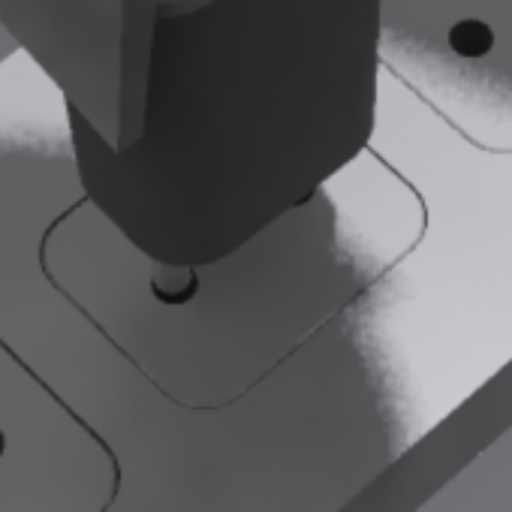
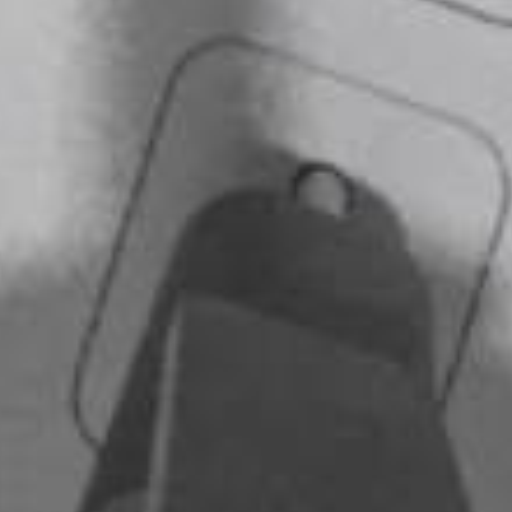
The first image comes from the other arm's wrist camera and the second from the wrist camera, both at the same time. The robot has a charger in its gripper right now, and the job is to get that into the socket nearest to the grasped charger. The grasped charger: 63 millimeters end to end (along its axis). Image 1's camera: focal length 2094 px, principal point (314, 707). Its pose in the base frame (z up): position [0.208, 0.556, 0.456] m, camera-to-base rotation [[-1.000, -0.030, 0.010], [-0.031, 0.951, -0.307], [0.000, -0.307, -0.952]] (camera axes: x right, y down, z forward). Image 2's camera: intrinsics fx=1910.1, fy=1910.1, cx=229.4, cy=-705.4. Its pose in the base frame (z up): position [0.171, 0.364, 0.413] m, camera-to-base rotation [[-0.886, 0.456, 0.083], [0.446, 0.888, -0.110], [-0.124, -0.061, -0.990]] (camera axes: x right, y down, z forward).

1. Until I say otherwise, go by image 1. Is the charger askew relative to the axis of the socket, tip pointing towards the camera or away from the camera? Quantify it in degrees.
0.0°
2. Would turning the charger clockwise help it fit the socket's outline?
No.
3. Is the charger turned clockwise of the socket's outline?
Yes.
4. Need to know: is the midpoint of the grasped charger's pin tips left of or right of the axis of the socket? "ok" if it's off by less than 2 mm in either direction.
ok
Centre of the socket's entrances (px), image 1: (234, 234)
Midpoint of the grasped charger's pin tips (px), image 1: (233, 231)
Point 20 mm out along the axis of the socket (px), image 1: (227, 138)
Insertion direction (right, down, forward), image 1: [0.00, 0.31, 0.95]
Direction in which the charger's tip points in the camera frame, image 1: [0.00, 0.31, 0.95]
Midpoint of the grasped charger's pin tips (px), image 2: (286, 292)
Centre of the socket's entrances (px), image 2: (288, 294)
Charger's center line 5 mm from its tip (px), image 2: (281, 318)
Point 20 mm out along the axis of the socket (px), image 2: (264, 409)
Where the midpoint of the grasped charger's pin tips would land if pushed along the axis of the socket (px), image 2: (286, 291)
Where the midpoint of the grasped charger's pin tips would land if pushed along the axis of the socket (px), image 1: (233, 232)
